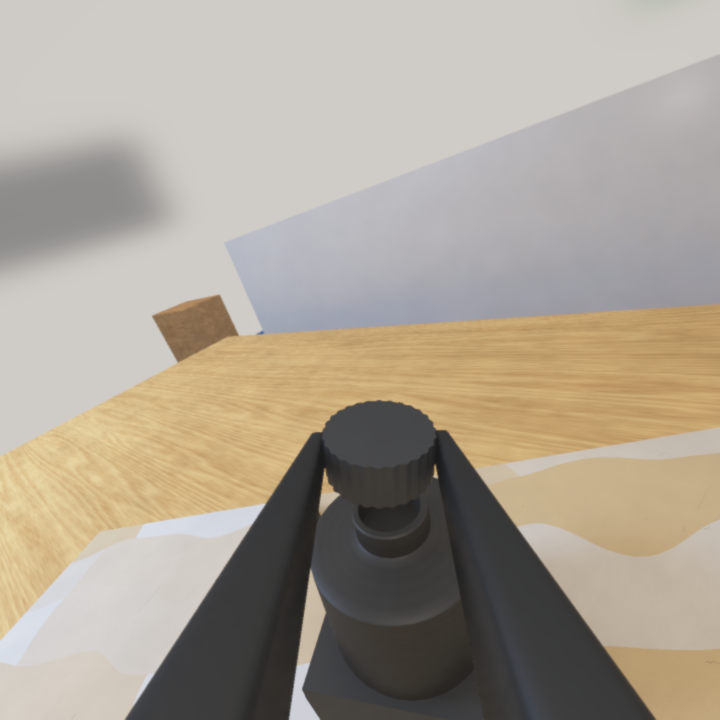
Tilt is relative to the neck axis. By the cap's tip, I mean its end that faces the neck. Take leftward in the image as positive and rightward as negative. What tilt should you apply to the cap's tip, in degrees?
-8°

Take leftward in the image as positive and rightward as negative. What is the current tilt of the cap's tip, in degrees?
8°

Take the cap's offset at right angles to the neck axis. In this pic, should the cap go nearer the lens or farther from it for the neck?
Farther
